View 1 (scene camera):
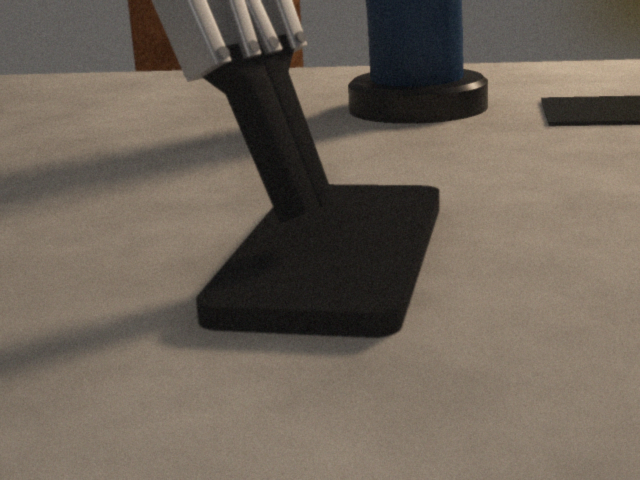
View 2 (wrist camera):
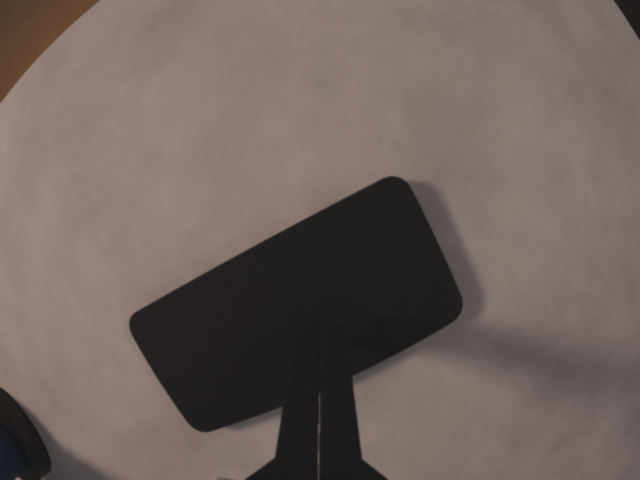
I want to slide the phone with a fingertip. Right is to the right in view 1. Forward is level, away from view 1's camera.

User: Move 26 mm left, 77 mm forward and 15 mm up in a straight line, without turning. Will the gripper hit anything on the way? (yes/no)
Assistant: no
